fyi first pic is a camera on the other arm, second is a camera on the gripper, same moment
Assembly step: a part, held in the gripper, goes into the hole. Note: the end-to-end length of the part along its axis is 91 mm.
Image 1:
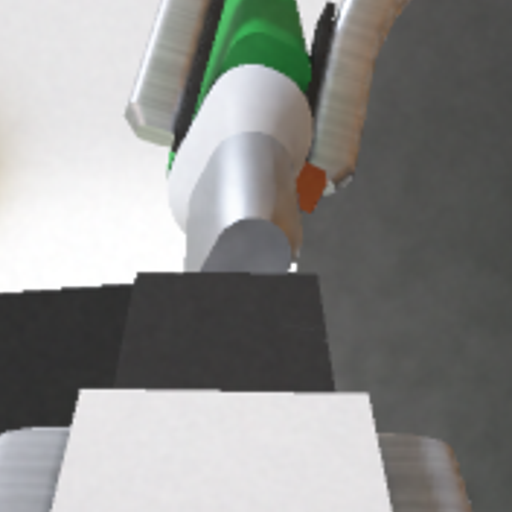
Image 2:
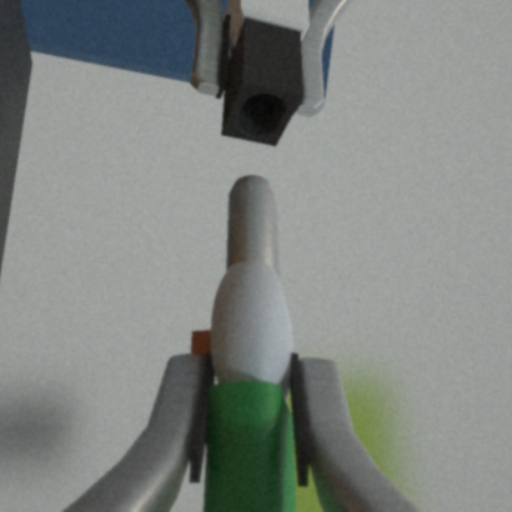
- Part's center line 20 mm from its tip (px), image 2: (253,288)
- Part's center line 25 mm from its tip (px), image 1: (239,167)
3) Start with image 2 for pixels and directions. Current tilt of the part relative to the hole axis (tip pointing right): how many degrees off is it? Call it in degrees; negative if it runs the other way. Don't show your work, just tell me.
-1
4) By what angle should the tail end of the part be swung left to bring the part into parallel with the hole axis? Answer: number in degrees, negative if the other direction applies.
1
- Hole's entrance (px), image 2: (260,116)
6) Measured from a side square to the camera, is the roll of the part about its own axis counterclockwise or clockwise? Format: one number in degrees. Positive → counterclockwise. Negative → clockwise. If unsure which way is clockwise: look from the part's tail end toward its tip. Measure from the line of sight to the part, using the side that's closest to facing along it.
9
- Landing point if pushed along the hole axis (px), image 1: (243,379)
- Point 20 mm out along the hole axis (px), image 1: (226,277)
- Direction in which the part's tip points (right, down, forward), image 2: [-0.01, -0.79, 0.61]
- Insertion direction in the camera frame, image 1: [-0.01, 0.17, -0.98]
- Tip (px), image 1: (242,271)
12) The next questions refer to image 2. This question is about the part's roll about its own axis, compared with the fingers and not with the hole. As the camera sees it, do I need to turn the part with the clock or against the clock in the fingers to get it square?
with
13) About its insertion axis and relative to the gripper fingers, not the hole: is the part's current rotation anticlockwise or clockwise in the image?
anticlockwise
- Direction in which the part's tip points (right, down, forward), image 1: [0.00, 0.22, -0.98]
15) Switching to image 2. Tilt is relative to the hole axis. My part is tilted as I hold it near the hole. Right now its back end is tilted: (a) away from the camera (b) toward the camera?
b
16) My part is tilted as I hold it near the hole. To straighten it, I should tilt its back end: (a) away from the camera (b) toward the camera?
a
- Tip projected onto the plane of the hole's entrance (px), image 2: (255,113)
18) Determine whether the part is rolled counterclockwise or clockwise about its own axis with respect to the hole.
Counterclockwise
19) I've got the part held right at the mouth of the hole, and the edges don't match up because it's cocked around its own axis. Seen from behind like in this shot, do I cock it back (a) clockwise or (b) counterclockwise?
a
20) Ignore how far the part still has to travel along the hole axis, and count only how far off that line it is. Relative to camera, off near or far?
Near
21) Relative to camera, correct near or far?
Far
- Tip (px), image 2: (253,191)
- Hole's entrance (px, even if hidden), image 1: (224,388)
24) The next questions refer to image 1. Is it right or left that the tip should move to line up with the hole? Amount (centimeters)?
0.14 cm left
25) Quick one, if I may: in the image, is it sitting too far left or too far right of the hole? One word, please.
right
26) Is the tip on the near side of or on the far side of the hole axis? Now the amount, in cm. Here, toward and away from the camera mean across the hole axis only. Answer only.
0.07 cm to the near side
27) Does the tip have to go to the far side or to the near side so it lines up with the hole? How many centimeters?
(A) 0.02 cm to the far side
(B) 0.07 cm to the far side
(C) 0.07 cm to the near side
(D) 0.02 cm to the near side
B
